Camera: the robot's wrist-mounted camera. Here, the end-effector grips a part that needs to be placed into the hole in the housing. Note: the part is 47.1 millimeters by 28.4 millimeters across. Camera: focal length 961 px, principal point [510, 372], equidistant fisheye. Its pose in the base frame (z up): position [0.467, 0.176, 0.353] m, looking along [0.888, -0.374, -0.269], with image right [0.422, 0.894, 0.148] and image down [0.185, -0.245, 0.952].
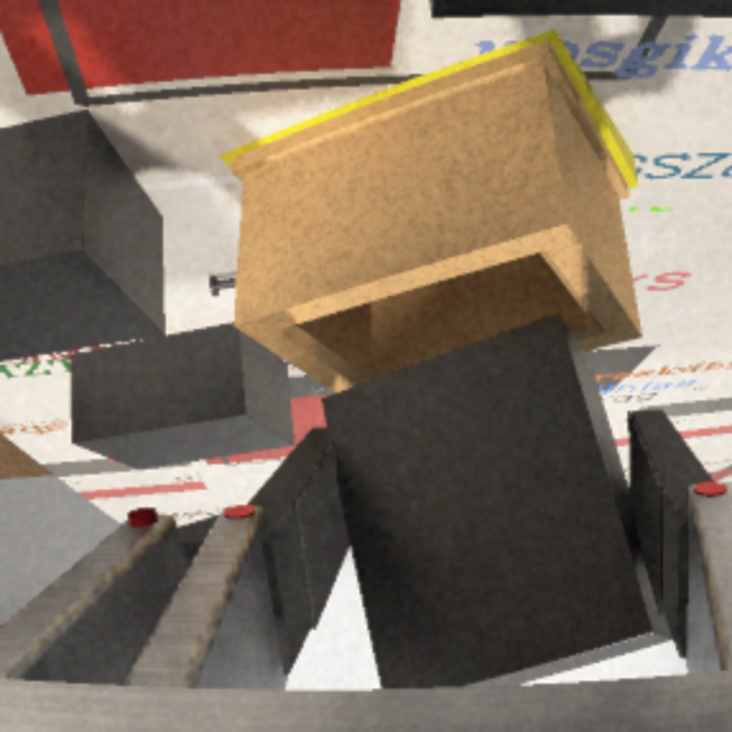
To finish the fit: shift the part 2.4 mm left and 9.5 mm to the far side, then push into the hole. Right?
Not yet. That move goes the wrong way. Tilt the part's back end 9° left, pivoting on its leading end. Turn it 5° counterclockwise, as seen from its back end. Move the part 2.4 mm left and 9.5 mm to the near side. Then push it straight in.

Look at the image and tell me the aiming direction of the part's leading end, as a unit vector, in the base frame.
[0.07, -0.14, -0.99]

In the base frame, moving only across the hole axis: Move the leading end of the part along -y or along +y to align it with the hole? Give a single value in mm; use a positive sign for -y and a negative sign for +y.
-2.2

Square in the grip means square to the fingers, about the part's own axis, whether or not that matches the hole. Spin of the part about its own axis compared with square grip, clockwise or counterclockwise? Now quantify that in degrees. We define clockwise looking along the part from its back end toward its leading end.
counterclockwise, 14°

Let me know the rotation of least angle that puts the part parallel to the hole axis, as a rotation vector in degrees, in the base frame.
[7, -6, 1]

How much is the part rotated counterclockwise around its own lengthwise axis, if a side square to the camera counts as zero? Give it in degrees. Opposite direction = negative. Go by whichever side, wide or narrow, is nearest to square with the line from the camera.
+14
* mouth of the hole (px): [445, 331]
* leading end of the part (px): [461, 380]
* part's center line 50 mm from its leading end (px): [525, 631]
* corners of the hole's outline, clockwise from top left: [291, 331], [538, 259], [594, 331], [372, 388]
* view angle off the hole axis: 62°
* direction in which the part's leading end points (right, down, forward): [-0.24, -0.89, 0.38]
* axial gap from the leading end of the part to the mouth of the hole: 5.9 mm
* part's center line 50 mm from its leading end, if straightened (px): [480, 637]
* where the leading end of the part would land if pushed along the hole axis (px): [459, 352]
